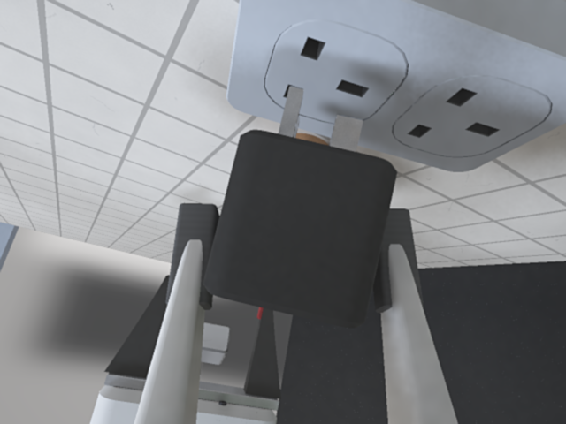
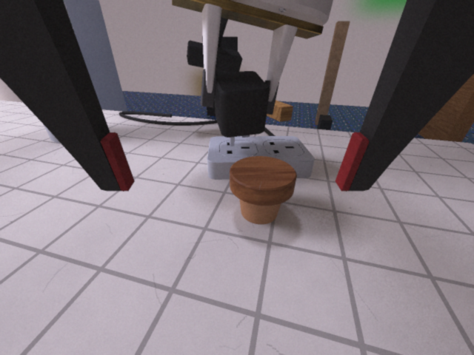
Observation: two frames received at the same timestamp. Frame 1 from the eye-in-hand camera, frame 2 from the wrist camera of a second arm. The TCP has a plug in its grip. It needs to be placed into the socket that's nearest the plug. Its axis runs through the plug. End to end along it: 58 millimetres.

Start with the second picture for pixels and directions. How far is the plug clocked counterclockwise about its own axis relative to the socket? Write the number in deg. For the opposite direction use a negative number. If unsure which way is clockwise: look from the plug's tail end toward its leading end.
10
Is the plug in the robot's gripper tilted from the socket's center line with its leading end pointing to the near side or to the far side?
Far side
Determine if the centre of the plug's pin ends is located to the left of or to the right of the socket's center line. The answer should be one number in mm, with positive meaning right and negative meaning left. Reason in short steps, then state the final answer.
Leading end at [238, 137], socket at [238, 147]
Gap along the axis ≈ 11.6 mm
Pushed straight in, it lands at [238, 147]
Its miss has a component of 0.0 px left
Scale that way ≈ 0.93 px/mm
Offset = 0.0 / 0.93 = 0.0 mm
=> 0.0
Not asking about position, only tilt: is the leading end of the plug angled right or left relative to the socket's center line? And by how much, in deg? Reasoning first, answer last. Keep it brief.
Leading end at [238, 137]
50 mm back along its center line: [240, 89]
If it were straight, that would be at [239, 85]
The difference has a component of 0.5 px right
At about 1.12 px/mm, that's 0.5 / 1.12 = 0.4 mm
Its tail end leans asin(0.4 / 50) = 0° that way
=> 0°
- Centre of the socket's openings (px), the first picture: [330, 81]
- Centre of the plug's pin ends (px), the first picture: [325, 112]
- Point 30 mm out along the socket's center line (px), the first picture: [316, 167]
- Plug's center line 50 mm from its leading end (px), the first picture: [288, 272]
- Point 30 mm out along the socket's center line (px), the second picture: [238, 119]
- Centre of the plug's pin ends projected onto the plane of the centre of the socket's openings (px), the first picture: [330, 81]
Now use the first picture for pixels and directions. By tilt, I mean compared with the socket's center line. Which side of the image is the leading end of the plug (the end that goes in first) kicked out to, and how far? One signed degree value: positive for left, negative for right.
-4°
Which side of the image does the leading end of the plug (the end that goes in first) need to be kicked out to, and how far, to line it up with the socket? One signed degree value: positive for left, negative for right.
4°
